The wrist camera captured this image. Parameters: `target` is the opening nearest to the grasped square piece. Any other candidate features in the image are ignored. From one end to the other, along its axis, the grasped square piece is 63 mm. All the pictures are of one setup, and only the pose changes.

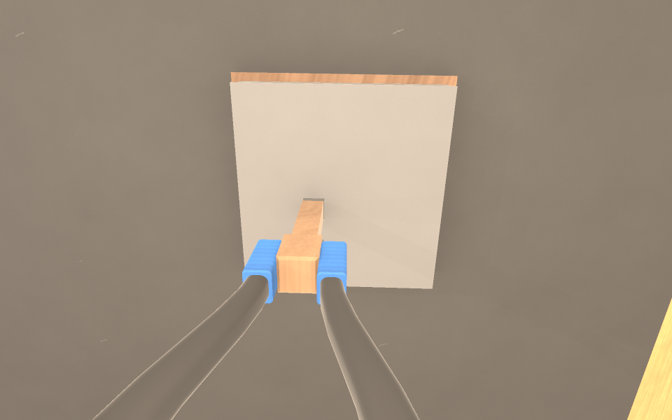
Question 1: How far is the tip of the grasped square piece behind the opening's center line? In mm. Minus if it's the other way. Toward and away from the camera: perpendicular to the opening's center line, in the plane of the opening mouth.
0
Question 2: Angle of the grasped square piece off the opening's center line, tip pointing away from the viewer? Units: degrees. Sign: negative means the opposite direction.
0
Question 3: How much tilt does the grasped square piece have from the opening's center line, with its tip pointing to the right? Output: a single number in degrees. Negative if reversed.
0
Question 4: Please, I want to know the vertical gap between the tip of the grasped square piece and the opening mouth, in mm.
3 mm

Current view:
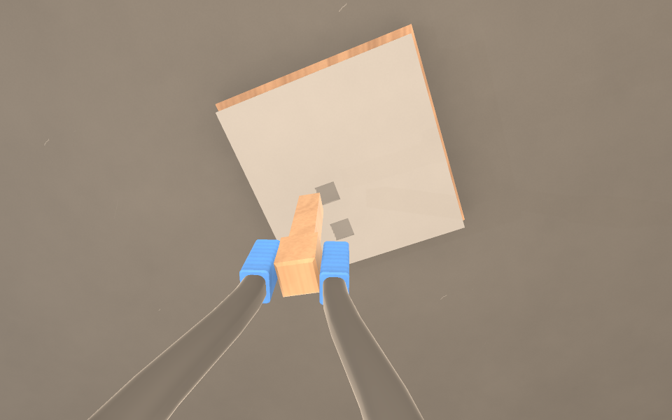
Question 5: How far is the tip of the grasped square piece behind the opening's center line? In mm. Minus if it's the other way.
0
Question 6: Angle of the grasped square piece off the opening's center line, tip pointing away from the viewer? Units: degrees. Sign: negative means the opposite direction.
-3
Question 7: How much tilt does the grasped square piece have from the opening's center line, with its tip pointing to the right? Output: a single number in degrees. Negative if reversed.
-1
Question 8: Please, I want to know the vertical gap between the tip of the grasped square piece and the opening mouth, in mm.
19 mm

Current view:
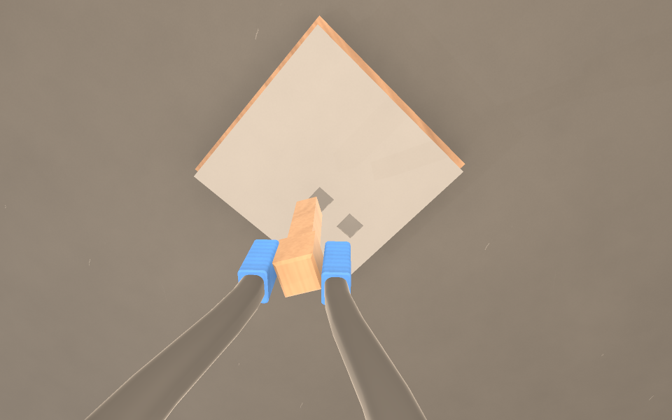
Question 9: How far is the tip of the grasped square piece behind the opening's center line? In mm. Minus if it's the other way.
-2
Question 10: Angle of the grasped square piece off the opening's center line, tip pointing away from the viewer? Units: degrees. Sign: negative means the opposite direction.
-1
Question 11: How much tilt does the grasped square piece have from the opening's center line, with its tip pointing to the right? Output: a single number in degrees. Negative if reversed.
-2
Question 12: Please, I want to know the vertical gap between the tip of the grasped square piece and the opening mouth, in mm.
22 mm

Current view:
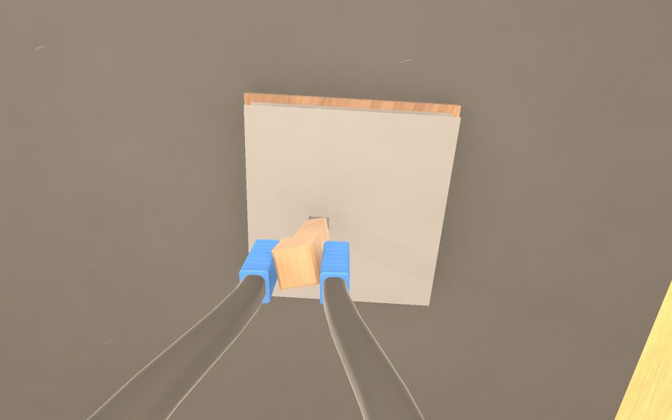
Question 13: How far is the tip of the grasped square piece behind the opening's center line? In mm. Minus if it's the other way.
-2
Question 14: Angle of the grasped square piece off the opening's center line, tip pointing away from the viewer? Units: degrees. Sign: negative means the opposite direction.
11
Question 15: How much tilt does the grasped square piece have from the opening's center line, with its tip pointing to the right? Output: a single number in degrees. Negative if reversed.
4
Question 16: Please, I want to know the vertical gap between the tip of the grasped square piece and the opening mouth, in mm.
8 mm

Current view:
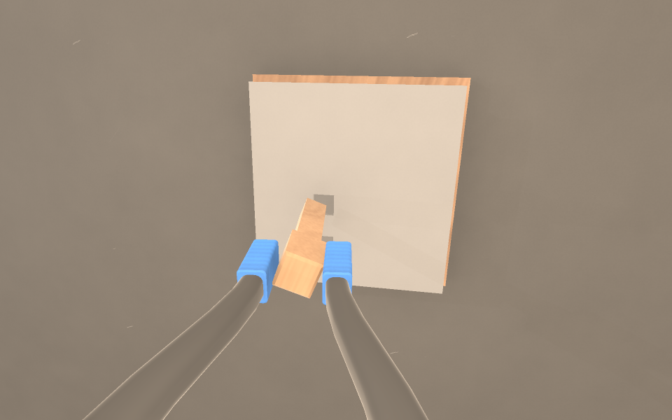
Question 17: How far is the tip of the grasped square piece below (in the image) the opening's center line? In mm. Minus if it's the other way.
1
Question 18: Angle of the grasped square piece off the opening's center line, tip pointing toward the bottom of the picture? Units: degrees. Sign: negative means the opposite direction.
-3
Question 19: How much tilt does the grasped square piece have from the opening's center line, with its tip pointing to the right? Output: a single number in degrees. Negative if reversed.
-7
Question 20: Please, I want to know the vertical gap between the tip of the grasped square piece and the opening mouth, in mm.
9 mm

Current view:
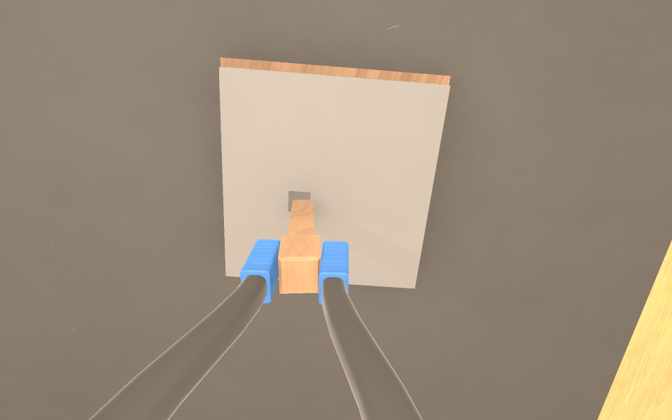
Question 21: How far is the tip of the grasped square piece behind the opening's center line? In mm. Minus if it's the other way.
3
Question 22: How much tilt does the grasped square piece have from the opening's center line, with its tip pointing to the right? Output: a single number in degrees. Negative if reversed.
-4
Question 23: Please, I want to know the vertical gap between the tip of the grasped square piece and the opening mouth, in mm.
0 mm

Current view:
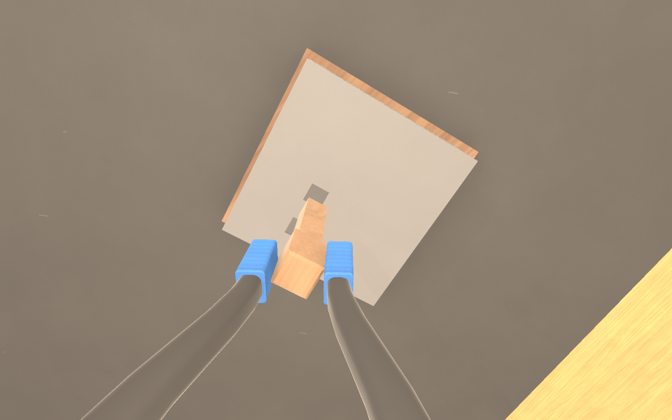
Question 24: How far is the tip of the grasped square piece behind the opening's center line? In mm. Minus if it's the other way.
0
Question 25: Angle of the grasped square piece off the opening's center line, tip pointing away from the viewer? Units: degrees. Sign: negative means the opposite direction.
0
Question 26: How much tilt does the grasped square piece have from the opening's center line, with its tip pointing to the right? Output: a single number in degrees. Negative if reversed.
0
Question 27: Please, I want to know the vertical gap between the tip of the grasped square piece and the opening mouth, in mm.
21 mm

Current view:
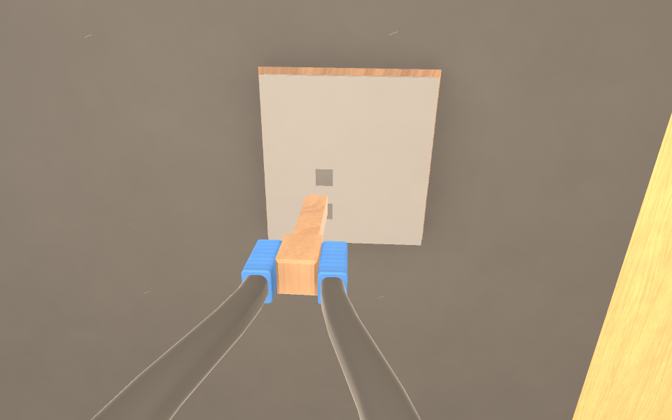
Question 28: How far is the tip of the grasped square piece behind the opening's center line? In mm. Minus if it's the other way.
-2
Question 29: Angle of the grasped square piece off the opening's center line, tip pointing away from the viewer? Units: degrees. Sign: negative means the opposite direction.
-3
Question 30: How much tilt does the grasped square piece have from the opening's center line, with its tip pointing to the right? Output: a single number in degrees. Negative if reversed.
1
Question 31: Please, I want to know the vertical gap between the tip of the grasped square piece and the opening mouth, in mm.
51 mm
